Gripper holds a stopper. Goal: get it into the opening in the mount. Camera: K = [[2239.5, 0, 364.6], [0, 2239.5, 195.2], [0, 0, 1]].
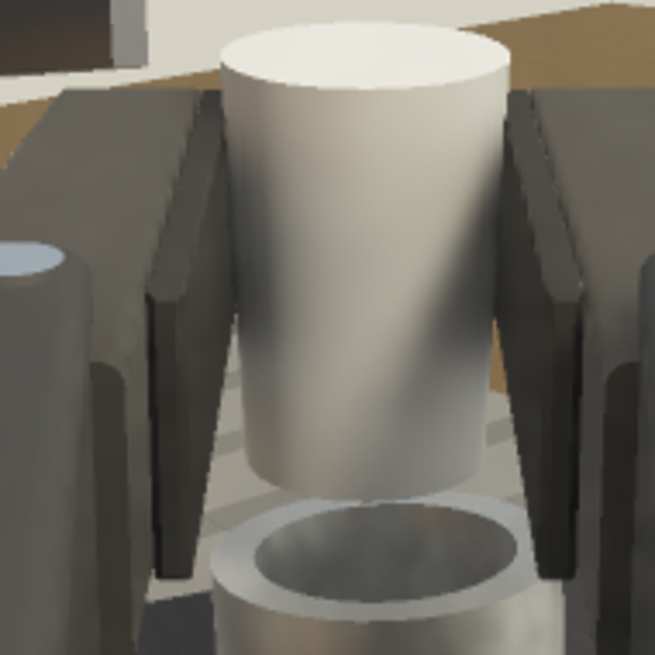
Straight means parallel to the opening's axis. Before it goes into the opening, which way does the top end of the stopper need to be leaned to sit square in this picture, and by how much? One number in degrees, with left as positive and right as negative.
3°
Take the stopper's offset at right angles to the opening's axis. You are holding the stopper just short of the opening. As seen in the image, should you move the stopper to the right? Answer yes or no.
Yes
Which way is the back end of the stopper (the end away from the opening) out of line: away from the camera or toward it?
Toward it
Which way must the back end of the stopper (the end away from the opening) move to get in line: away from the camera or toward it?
Away from the camera
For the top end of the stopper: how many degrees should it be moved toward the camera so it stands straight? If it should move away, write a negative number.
-4°
